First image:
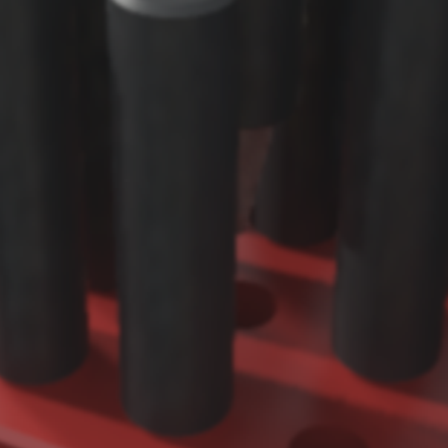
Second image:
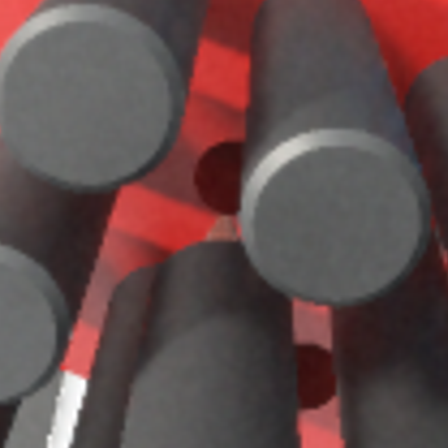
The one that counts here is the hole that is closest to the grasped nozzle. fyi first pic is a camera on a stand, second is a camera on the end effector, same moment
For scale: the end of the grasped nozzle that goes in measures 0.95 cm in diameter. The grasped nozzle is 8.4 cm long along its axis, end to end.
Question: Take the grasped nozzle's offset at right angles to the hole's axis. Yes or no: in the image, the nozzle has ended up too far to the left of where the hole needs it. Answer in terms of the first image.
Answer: Yes
